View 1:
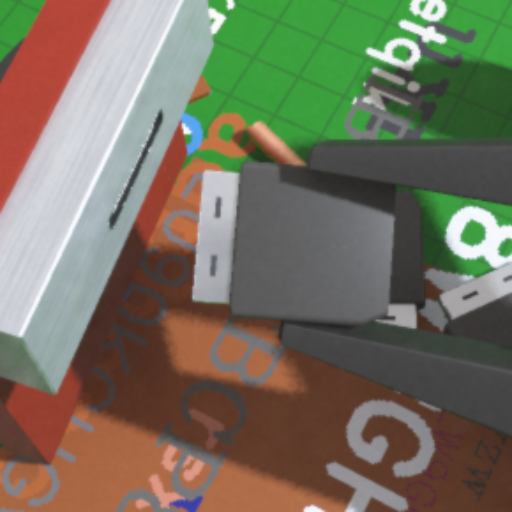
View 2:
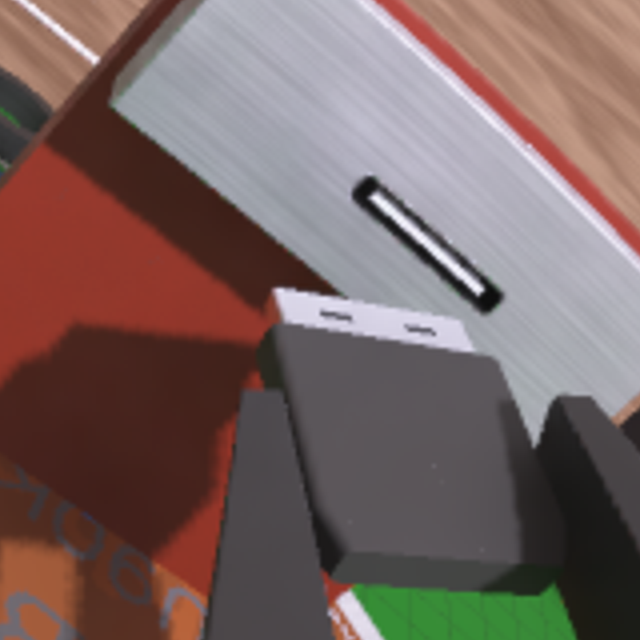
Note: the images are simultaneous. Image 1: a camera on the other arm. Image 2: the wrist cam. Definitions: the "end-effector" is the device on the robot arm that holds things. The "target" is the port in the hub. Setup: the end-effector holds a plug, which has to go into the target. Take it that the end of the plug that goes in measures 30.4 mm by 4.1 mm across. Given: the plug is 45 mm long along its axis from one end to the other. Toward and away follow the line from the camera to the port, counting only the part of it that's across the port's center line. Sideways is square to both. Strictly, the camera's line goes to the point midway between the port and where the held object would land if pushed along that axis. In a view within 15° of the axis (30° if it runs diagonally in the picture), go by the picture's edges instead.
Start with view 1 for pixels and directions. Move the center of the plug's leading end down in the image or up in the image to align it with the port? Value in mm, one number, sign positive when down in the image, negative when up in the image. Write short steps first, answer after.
Leading end at (198, 235), port at (136, 168)
Gap along the axis ≈ 17.2 mm
Pushed straight in, it lands at (130, 214)
Its miss has a component of 45.9 px down in the image
Scale that way ≈ 4.31 px/mm
Offset = 45.9 / 4.31 = 10.6 mm
Answer: -10.6

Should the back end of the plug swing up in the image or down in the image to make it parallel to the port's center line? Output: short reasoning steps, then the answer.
Leading end at (198, 235)
30 mm back along its center line: (326, 245)
If it were straight, that would be at (321, 272)
The difference has a component of 27.8 px up in the image
At about 4.36 px/mm, that's 27.8 / 4.36 = 6.4 mm
Its back end leans asin(6.4 / 30) = 12° that way, so its leading end points down in the image
Answer: Down

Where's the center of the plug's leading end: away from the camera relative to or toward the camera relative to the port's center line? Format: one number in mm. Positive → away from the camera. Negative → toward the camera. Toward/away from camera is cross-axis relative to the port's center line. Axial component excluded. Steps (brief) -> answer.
View 1: leading end at (198, 235), port at (136, 168)
View 2: leading end at (366, 314), port at (429, 247)
Let g be the gap along the axis, d the offset away from view 1's camera, and s the offset downward in view 1
s ≈ 10.6 mm
In view 1 it looks 18.1 mm out along the axis: 0.96 g + 0.29 d - 0.01 s = 18.1
In view 2 it looks -11.9 mm across the axis (right is positive): -0.67 d - 0.74 s = -11.9
Solving: g = 17.1 mm, d = 6.1 mm
Answer: 6.1

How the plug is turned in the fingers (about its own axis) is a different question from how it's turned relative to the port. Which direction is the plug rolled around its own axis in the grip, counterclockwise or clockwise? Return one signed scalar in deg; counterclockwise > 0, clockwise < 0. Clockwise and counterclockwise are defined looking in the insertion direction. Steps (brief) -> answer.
Across its leading end, its midline runs from (192, 301) to (203, 170)
Square in the fingers, that would run from (193, 299) to (203, 170)
So it's rolled about 13° clockwise
Answer: -13

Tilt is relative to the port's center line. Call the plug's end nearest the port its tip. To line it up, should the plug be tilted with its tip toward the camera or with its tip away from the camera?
Tilt it 11° with its tip away from the camera.

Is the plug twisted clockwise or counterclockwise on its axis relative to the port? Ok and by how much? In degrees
Counterclockwise, 23°

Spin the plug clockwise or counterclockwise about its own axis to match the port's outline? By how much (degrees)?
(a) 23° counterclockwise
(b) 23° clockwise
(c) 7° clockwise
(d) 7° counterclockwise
b
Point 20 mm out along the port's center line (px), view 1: (217, 192)
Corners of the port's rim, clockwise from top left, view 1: (160, 108), (162, 119), (111, 231), (108, 221)
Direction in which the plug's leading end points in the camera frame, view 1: [-1.00, -0.08, -0.03]
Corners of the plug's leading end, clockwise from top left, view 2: (273, 285), (463, 319), (450, 340), (262, 308)
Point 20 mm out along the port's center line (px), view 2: (453, 307)
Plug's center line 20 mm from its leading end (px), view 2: (401, 418)
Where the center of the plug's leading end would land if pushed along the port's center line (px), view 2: (352, 261)

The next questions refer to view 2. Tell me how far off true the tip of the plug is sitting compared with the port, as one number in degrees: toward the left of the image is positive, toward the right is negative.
3°

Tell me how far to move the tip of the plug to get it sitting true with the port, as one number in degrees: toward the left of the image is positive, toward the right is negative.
-3°

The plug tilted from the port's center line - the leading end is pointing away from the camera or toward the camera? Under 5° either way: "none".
Toward

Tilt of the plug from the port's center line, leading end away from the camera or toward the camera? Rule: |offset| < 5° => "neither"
Toward
